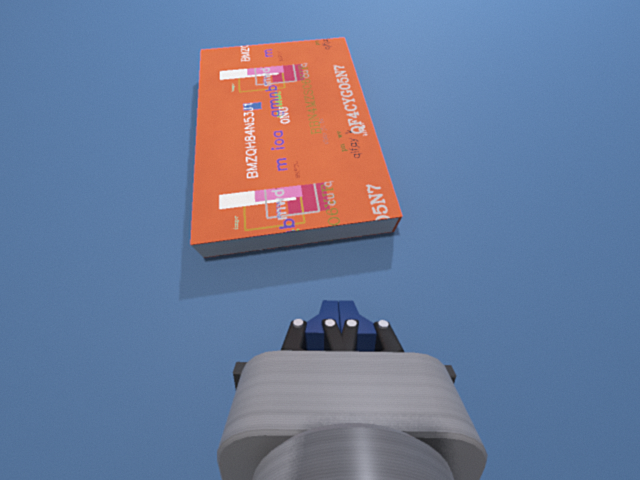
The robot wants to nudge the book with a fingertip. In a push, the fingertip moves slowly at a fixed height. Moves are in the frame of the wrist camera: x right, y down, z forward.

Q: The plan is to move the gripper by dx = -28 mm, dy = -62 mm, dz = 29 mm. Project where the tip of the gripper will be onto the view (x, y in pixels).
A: [293, 206]

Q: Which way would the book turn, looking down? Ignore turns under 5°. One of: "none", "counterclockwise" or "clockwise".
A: none

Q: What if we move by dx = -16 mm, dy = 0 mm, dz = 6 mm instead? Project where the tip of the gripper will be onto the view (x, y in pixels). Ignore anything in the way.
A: [309, 308]

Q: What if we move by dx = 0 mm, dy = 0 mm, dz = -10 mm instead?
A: [338, 316]

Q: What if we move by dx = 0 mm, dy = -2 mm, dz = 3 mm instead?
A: [337, 305]

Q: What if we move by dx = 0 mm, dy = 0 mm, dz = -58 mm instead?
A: [348, 353]

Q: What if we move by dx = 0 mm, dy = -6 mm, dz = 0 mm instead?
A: [337, 300]
